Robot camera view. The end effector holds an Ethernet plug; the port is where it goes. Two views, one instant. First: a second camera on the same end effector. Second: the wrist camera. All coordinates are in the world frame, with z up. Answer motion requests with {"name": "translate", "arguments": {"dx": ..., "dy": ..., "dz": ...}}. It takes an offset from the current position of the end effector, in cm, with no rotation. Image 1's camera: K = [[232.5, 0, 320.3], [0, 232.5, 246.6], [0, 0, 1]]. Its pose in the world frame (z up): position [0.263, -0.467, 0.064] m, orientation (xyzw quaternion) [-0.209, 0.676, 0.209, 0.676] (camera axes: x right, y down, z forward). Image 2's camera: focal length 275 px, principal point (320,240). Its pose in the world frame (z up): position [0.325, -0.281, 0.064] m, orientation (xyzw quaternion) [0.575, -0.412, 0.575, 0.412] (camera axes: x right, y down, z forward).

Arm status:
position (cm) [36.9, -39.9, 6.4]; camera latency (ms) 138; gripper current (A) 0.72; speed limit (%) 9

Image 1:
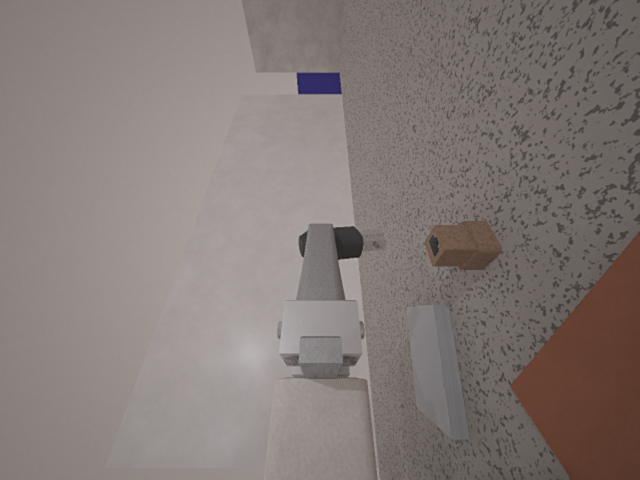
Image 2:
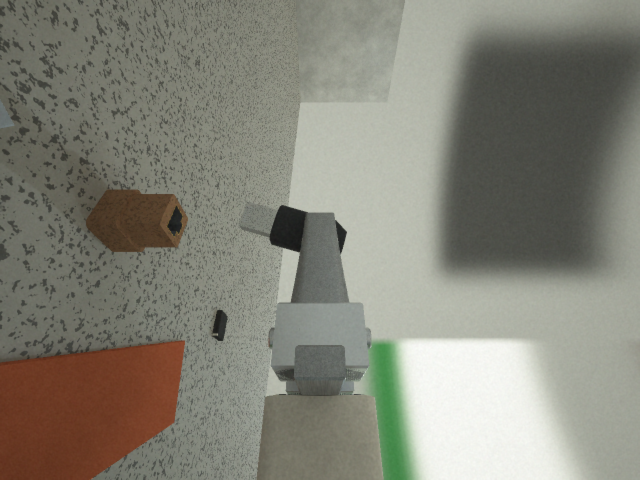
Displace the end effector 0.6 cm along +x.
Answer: {"name": "translate", "arguments": {"dx": 0.6, "dy": 0.0, "dz": 0.0}}

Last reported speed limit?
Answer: 9%

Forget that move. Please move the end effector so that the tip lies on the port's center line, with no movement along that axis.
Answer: {"name": "translate", "arguments": {"dx": -0.3, "dy": 0.2, "dz": 0.0}}
